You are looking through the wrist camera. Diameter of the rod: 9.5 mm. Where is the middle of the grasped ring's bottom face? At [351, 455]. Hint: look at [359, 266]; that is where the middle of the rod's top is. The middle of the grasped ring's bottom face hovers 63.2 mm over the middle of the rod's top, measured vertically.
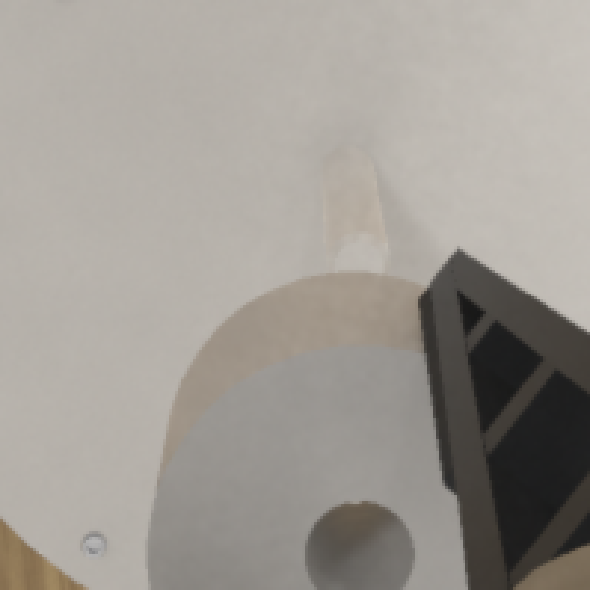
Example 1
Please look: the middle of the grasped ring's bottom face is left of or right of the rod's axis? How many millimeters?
Left, 3.3 mm
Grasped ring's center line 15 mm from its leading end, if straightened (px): [357, 528]
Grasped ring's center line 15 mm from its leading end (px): [357, 528]
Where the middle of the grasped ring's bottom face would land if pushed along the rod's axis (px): [335, 254]

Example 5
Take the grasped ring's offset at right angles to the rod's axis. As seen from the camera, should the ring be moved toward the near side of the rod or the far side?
far

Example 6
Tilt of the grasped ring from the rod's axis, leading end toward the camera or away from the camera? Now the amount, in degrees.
0°
